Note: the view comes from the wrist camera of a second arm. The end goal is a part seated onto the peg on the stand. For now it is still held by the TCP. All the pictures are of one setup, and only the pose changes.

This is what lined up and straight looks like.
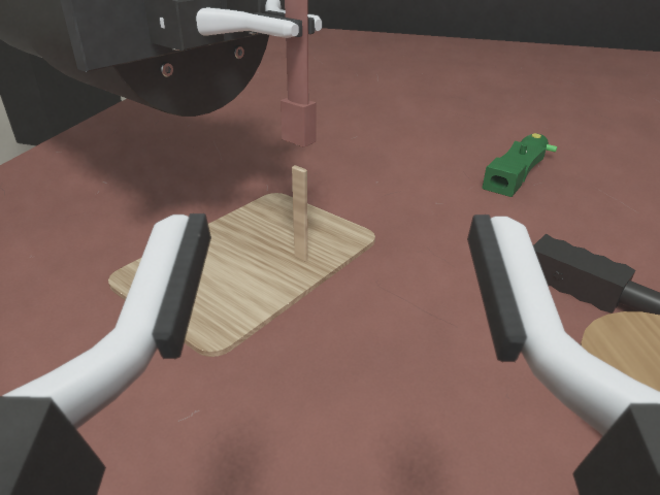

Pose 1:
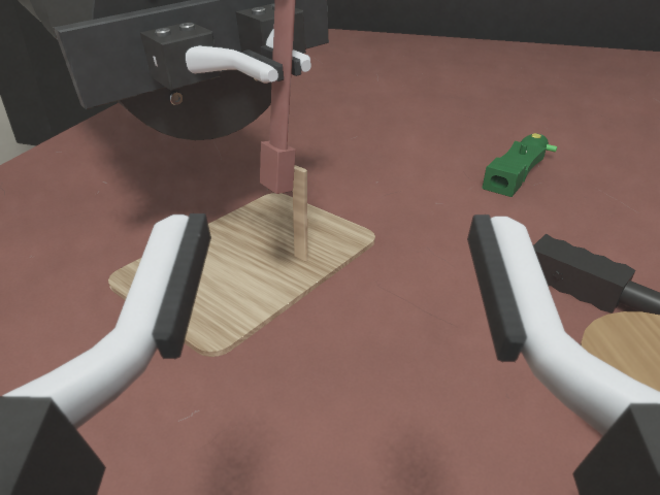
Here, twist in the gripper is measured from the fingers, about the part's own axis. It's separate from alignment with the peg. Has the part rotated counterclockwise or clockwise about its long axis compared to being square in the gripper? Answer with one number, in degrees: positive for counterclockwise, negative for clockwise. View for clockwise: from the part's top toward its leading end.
0
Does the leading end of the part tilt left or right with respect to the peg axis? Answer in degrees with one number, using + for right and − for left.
-5
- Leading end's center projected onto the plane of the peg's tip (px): [276, 191]
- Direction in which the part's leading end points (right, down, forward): [-0.09, 0.87, 0.48]
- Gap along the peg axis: 2 mm

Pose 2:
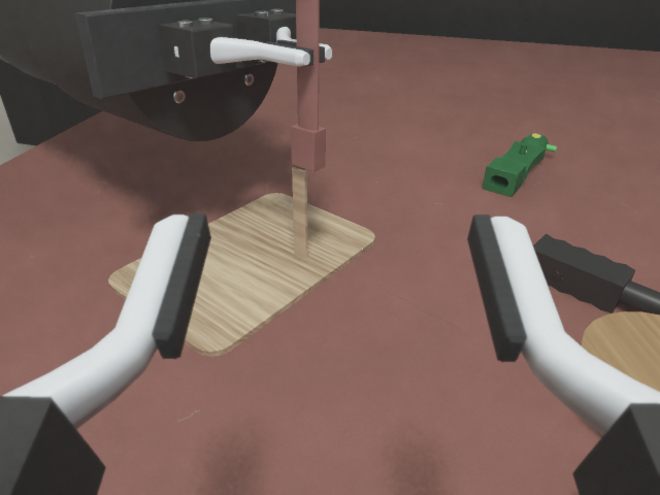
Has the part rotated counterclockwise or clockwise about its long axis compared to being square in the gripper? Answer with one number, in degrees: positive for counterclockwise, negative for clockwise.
0
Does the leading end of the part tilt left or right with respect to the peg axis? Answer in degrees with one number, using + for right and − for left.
0
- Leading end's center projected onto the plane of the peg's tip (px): [308, 170]
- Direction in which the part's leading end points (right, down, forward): [-0.02, 0.85, 0.52]
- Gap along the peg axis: 2 mm

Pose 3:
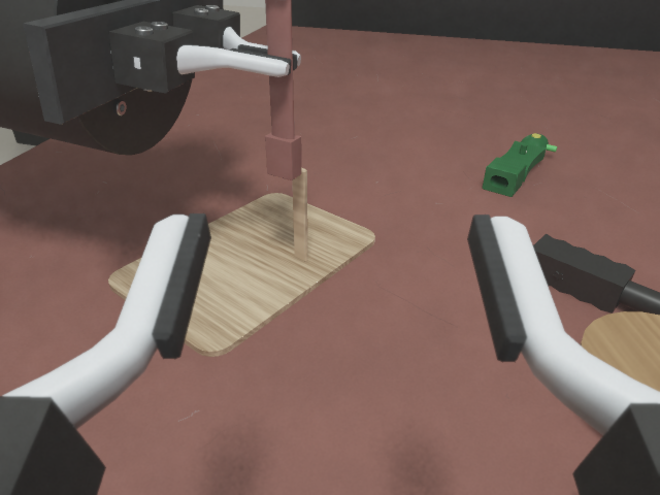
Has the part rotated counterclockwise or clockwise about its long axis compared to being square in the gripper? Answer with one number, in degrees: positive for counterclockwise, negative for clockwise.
-14
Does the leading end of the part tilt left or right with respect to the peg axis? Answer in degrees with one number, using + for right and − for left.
0
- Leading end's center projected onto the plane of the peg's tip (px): [284, 174]
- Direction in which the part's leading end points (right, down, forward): [-0.02, 0.83, 0.56]
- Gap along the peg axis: 0 mm

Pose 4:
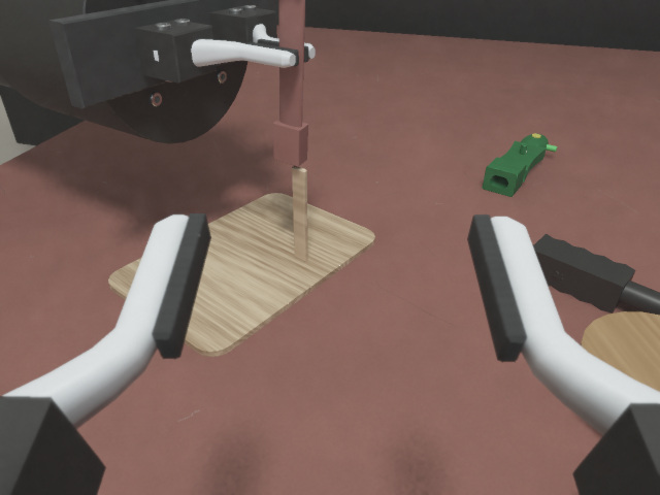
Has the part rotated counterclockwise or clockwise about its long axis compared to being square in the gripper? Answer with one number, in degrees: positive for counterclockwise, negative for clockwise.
4
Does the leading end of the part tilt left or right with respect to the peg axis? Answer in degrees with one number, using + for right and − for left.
-2
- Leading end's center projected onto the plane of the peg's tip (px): [290, 165]
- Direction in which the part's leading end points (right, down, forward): [-0.06, 0.79, 0.62]
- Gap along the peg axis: 2 mm

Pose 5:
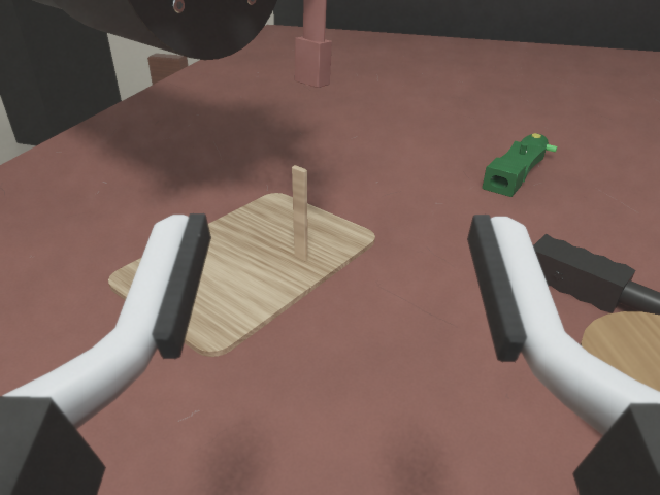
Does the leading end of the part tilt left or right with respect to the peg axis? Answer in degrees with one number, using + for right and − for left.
-2
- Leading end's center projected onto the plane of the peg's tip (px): [312, 160]
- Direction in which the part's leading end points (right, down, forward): [-0.06, 0.84, 0.55]
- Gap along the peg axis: 28 mm

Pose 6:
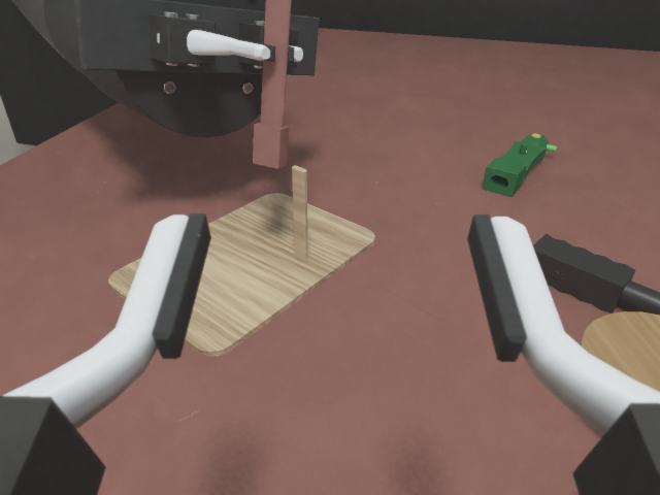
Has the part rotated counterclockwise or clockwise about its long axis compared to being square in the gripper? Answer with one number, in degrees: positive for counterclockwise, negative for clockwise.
28
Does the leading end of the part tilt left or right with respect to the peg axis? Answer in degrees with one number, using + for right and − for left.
-6
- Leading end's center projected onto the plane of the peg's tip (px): [269, 168]
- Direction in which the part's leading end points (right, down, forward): [-0.10, 0.91, 0.41]
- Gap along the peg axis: 1 mm

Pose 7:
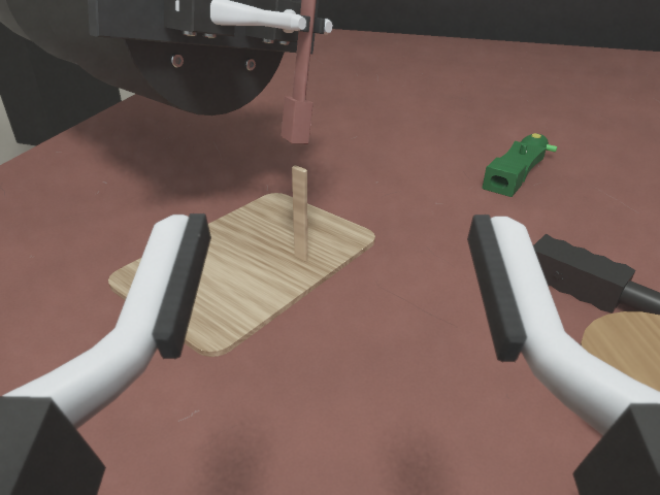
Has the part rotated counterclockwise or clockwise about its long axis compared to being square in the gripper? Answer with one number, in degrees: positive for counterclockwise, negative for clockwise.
-23
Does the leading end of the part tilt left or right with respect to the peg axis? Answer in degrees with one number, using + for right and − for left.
-7
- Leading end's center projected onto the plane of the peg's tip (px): [295, 167]
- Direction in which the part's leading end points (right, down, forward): [-0.13, 0.91, 0.39]
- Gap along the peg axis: 10 mm
